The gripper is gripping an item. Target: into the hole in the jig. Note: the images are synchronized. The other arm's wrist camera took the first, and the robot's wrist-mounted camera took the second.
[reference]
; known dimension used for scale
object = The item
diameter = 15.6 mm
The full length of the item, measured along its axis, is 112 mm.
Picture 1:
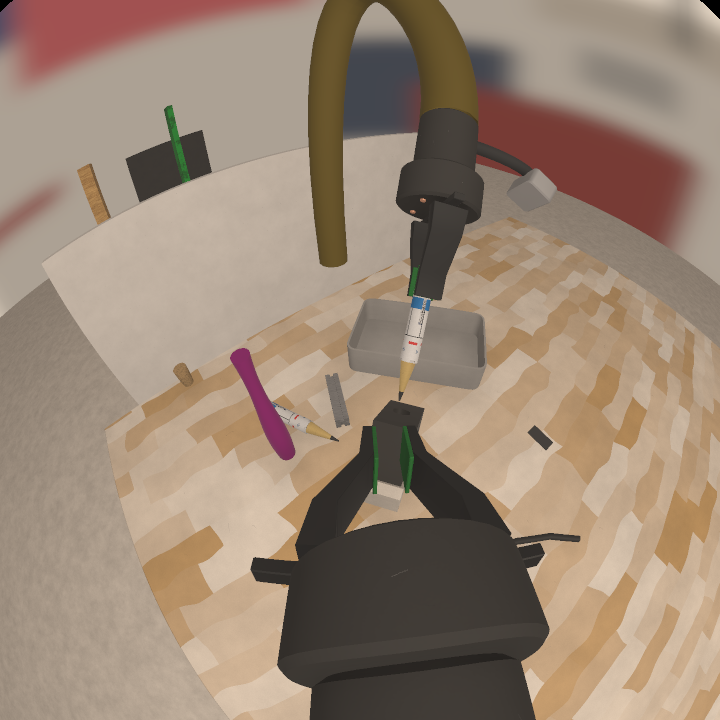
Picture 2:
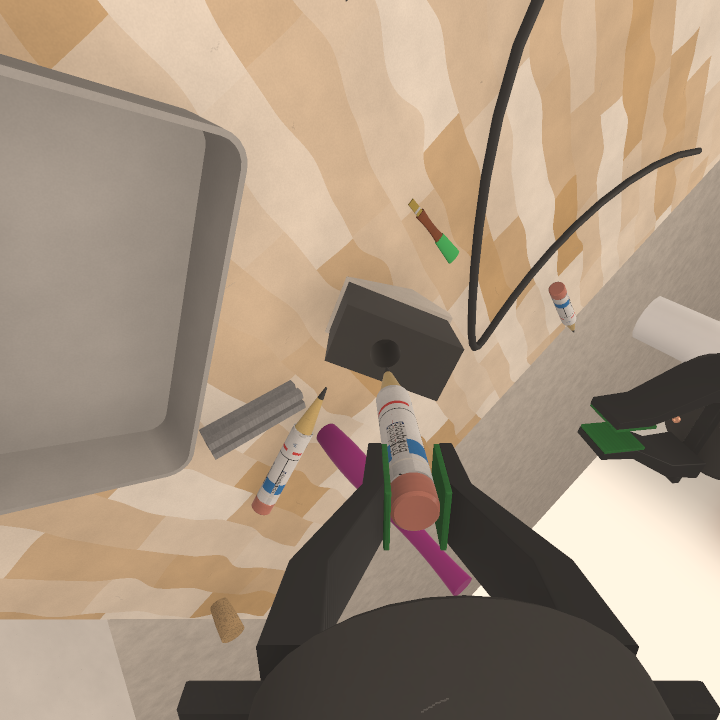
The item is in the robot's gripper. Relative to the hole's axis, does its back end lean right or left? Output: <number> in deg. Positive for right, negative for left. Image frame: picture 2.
1.4
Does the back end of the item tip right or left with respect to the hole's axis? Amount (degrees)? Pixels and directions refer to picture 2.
1.4° right
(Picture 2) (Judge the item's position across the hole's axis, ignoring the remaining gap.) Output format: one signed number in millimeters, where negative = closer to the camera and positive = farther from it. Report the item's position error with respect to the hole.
4
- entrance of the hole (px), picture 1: (401, 411)
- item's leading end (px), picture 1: (399, 400)
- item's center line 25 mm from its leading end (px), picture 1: (405, 373)
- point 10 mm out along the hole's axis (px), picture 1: (404, 401)
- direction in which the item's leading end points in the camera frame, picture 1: [-0.19, 0.96, 0.22]
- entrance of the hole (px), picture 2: (385, 353)
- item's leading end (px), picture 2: (386, 368)
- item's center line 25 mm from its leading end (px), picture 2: (390, 389)
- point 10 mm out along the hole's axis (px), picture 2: (386, 360)
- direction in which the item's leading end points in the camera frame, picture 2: [-0.03, -0.39, 0.92]
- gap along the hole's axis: 10 mm
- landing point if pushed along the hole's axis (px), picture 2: (385, 361)
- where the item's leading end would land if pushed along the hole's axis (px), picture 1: (396, 411)
